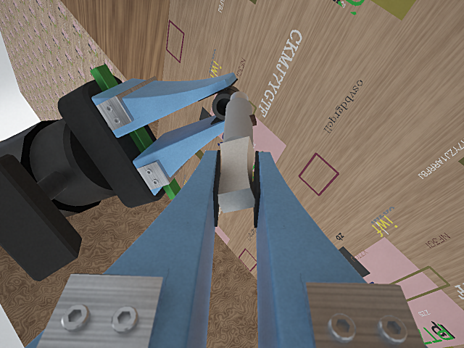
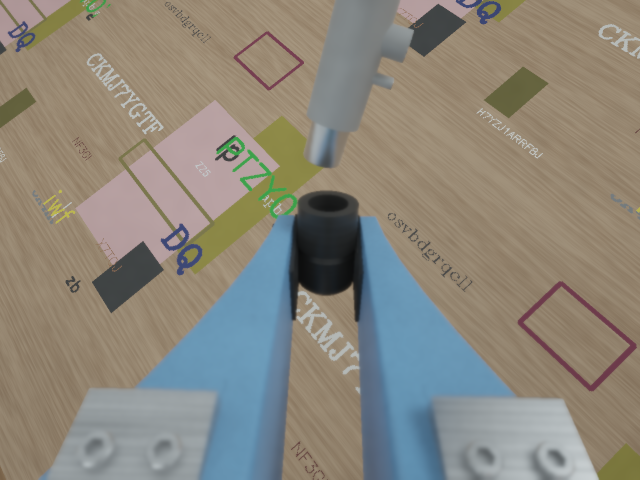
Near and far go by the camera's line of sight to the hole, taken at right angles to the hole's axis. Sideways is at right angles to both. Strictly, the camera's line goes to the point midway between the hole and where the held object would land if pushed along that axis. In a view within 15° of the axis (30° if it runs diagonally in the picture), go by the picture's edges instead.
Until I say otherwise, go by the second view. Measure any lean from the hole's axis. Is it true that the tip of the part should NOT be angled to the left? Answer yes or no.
yes
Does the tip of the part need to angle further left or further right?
Further right
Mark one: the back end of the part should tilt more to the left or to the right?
left
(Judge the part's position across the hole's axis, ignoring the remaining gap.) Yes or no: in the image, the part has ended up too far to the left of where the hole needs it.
Yes
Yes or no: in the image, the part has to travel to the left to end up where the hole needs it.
No
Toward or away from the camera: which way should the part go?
Toward the camera
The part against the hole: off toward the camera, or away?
away
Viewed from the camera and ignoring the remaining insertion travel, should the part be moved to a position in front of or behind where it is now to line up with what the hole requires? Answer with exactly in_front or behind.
in_front
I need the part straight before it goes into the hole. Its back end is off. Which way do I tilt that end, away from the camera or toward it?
Away from the camera.
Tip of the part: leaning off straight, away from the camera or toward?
Away
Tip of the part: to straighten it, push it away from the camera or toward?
Toward
